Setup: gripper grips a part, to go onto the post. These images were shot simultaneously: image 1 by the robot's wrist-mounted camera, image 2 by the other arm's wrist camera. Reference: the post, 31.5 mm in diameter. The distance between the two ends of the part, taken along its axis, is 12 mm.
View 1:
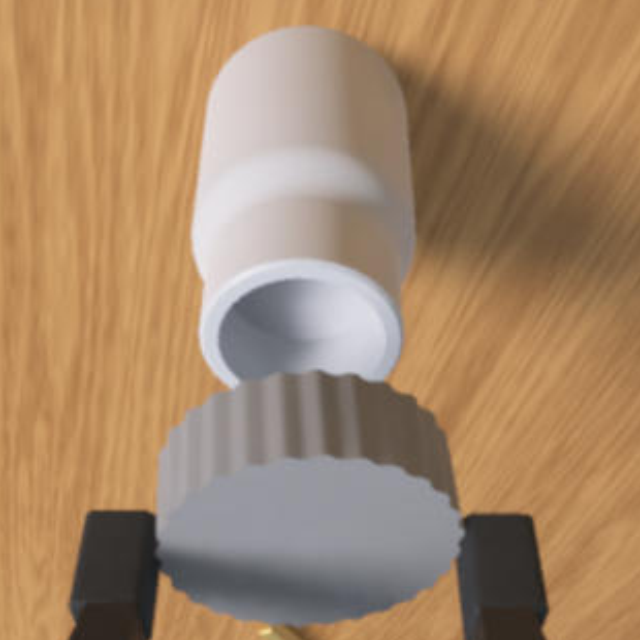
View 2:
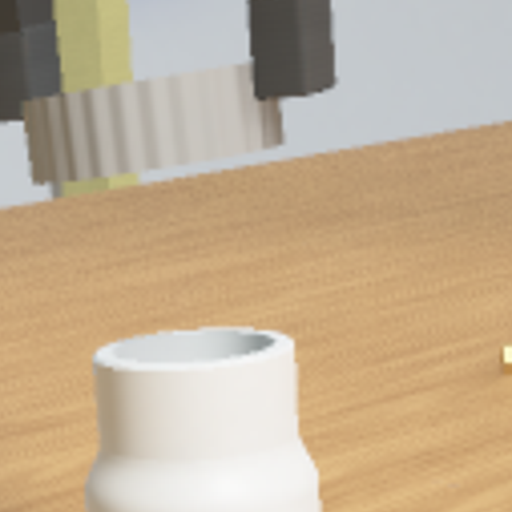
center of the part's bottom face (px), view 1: (304, 472)
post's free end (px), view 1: (301, 344)
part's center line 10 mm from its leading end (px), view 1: (308, 536)
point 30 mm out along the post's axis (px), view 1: (298, 503)
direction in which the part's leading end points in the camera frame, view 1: [-0.05, -0.84, 0.55]
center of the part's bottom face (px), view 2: (156, 164)
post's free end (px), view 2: (192, 346)
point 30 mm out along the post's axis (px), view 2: (181, 155)
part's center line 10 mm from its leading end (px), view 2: (148, 97)
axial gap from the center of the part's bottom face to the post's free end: 2.9 cm
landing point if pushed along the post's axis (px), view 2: (167, 353)
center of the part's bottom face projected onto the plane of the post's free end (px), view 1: (307, 315)
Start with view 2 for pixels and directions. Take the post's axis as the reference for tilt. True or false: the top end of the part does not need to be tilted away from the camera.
True
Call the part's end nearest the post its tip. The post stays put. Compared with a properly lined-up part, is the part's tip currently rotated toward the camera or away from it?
The tip is rotated 2° toward the camera.
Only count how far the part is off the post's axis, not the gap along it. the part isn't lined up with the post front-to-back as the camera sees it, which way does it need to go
back, away from the camera
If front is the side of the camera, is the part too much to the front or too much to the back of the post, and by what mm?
Too much to the front, 5 mm.
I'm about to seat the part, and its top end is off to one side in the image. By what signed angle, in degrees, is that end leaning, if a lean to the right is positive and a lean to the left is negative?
-3°
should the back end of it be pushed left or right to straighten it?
right
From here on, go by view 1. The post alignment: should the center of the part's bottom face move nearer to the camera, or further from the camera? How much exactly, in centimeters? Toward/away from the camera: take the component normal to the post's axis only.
0.6 cm further
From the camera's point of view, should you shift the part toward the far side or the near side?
The far side
